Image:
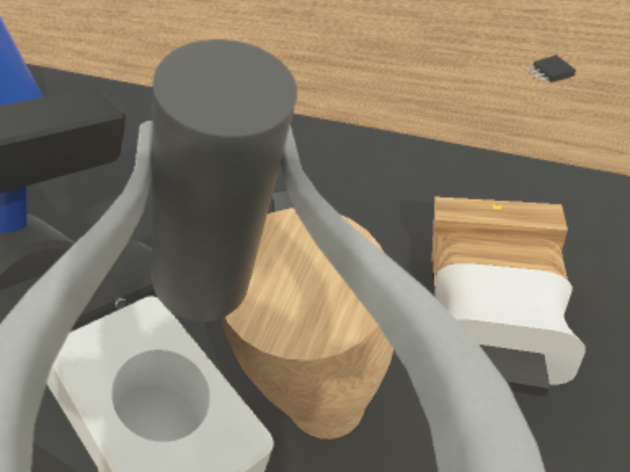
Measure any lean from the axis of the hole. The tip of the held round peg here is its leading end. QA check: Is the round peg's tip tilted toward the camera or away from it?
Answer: The tip is tilted 16° away from the camera.

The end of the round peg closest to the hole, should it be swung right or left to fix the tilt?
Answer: It should be swung left.

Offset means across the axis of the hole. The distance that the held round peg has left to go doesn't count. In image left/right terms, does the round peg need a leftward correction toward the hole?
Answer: Yes

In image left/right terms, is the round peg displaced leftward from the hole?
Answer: No

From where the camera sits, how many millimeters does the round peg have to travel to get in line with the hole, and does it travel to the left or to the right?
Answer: 5.2 mm, to the left

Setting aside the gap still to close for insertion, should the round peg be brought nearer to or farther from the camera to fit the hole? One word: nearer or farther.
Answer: nearer

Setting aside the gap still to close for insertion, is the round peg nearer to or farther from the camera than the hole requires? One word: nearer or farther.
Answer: farther
